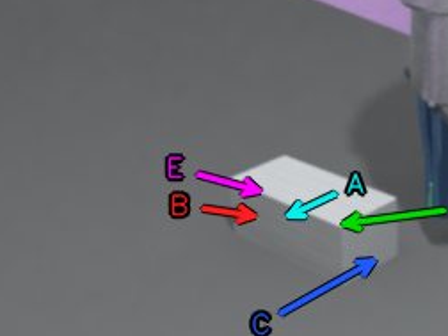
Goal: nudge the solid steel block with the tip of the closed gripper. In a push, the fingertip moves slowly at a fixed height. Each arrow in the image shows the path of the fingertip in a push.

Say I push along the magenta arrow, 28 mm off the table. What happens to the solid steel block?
It slides along with almost no turn.
